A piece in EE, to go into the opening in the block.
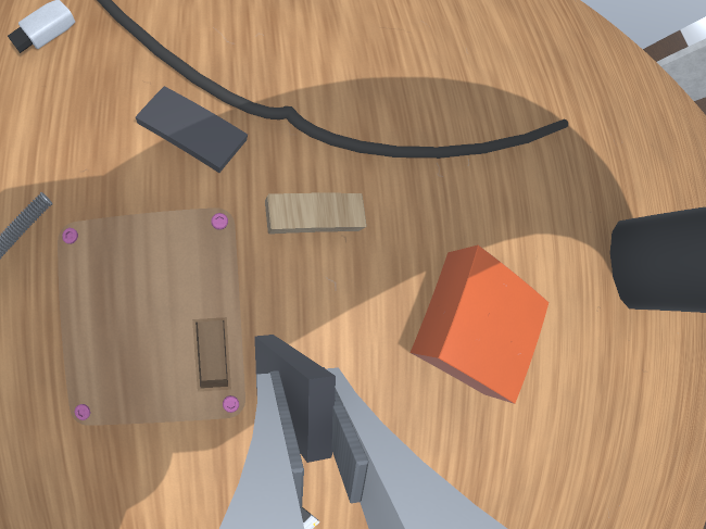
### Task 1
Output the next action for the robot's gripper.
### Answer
Tilt the piece's back end 8 degrees left and 9 degrees up in the image, pivoting on its tip. Shift the piece 17.2 mm left and 2.2 mm up in the image. Then guide it straight in.
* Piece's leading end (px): (264,365)
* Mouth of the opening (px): (211,354)
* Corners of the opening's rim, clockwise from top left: (195,322), (224,320), (228,386), (200,388)
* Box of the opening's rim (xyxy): [195, 320, 228, 388]
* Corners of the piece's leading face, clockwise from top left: (254,336), (273,334), (274,393), (256,395)
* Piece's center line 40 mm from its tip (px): (312,412)

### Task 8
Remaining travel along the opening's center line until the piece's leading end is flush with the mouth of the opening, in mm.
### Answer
Unclear when looking along the axis: about 5 to 20 mm. A side view would settle it.
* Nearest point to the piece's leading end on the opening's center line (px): (211,359)
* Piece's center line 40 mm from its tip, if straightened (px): (289,387)
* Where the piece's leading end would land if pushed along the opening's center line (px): (259,360)
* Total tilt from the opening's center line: 12 degrees
